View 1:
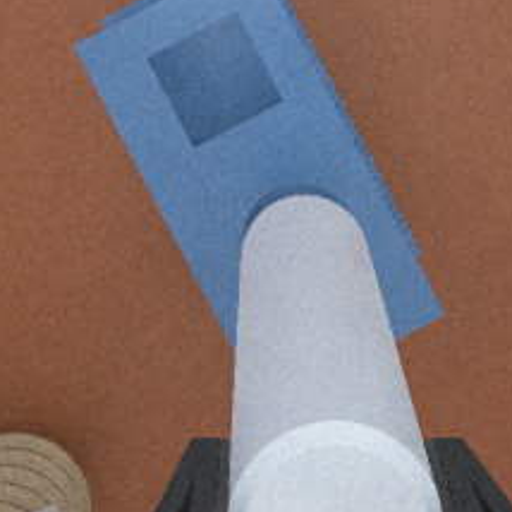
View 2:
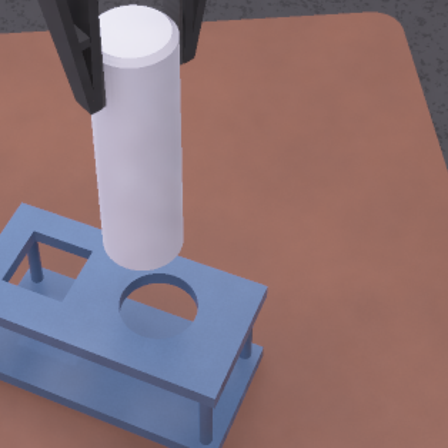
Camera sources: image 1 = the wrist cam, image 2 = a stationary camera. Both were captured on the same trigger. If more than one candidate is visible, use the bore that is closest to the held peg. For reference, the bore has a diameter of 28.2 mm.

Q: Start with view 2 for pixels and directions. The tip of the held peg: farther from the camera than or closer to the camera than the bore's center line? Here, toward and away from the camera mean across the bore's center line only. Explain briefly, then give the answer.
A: View 2: tip at (143, 242), bore at (158, 305)
View 1: tip at (304, 255), bore at (299, 240)
Let g be the gap along the axis, d the offset away from view 2's camera, and s the offset to the right in view 2
s ≈ -4.1 mm
In view 2 it looks 21.3 mm out along the axis: 0.58 g + 0.81 d + 0.01 s = 21.3
In view 1 it looks 3.1 mm out along the axis: 0.35 g - 0.72 d + 0.6 s = 3.1
Solving: g = 28.3 mm, d = 6.1 mm
Answer: farther
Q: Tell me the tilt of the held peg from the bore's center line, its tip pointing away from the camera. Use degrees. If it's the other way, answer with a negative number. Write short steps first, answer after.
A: If it were straight, the held peg would be seen about 39° from end-on
It's seen about 40° from end-on
Its back end leans 40 - 39 = 1° farther from the camera, so its tip points closer to the camera
Answer: -1
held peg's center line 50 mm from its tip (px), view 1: (316, 367)
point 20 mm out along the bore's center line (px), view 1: (302, 274)
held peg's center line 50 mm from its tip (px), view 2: (137, 139)
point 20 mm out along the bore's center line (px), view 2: (156, 270)
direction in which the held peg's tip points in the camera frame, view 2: [0.04, 0.72, 0.69]
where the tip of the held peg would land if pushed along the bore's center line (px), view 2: (146, 291)
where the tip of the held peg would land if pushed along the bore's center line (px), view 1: (300, 210)
